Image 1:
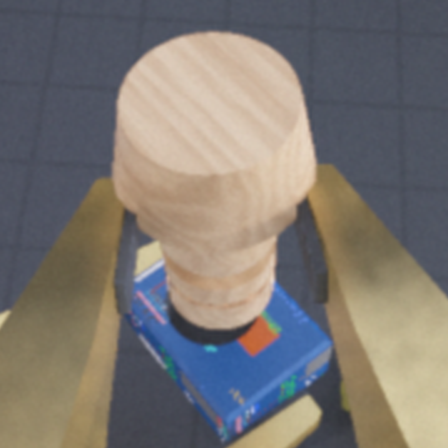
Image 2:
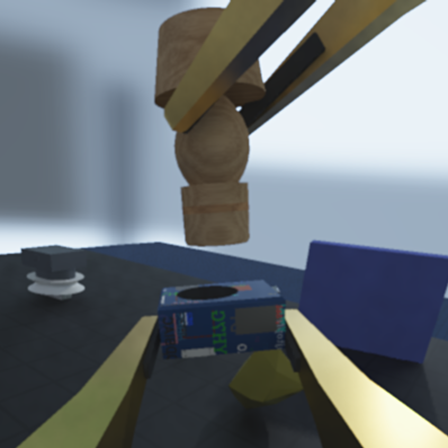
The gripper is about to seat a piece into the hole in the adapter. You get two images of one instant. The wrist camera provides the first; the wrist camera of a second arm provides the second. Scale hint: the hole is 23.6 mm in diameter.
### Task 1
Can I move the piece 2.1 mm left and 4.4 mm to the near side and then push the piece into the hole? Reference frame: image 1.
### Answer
Not yet. That move goes the wrong way. Shift the piece 2.1 mm left and 4.4 mm to the far side. Then push it straight in.
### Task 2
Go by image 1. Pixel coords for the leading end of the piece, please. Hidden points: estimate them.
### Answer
(220, 283)
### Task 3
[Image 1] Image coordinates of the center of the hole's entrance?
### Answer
(212, 301)
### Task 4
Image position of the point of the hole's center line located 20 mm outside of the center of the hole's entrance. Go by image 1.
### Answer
(209, 262)
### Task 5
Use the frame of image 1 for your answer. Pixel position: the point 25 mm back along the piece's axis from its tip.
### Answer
(216, 224)
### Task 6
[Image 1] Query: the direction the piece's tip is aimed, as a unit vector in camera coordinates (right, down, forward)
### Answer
[0.08, 0.52, 0.85]
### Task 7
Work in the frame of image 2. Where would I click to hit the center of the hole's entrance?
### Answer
(207, 292)
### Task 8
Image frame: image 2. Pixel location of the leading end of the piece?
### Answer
(217, 242)
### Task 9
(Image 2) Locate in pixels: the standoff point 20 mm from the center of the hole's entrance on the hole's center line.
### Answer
(203, 238)
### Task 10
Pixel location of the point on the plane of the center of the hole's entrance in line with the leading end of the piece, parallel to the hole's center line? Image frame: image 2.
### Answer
(220, 291)
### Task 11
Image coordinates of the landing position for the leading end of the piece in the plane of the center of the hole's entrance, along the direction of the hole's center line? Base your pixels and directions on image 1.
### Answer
(222, 317)
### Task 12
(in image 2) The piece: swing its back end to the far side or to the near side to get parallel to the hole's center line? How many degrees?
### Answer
0°
